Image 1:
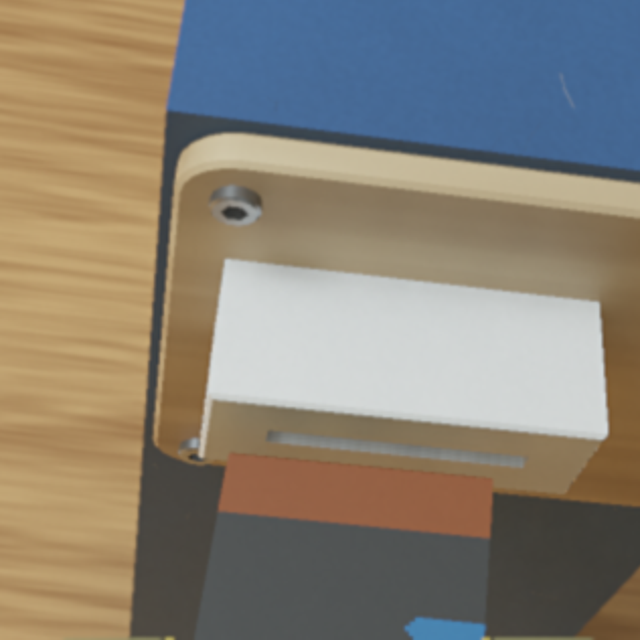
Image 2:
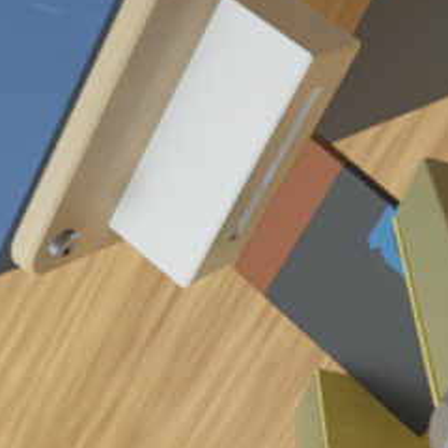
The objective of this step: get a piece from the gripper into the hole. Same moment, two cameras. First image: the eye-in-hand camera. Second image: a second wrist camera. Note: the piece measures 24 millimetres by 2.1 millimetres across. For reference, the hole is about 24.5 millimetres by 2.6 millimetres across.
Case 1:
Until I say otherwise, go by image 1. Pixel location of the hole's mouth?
(397, 449)
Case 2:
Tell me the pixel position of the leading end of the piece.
(360, 469)
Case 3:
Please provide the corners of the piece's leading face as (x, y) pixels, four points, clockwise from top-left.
(229, 451), (493, 477), (491, 486), (231, 461)
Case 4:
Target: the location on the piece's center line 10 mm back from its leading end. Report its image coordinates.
(347, 580)
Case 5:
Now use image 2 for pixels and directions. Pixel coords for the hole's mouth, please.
(273, 167)
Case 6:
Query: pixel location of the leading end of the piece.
(273, 202)
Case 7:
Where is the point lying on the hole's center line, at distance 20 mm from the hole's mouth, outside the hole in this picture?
(398, 262)
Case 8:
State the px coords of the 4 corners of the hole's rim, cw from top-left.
(312, 90), (321, 87), (237, 238), (227, 243)
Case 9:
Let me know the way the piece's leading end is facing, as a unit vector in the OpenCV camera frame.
[-0.71, -0.62, 0.34]
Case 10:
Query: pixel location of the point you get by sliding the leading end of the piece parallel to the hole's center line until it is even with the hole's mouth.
(257, 190)
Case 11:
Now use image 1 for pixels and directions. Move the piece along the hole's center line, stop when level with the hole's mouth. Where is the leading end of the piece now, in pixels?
(362, 441)
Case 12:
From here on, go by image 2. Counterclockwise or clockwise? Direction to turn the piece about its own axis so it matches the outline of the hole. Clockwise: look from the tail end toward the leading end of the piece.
clockwise
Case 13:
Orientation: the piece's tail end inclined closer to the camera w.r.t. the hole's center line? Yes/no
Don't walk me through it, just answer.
no
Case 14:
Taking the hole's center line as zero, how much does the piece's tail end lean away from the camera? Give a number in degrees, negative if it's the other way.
1.7
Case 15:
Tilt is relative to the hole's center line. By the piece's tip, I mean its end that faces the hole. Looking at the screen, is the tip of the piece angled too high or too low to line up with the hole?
Too high
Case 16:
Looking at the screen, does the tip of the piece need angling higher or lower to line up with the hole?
Lower
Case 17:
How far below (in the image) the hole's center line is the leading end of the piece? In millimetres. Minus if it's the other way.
4
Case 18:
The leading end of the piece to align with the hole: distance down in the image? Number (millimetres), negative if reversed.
-4
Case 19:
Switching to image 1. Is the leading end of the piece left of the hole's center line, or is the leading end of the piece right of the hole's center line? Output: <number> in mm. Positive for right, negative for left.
-3
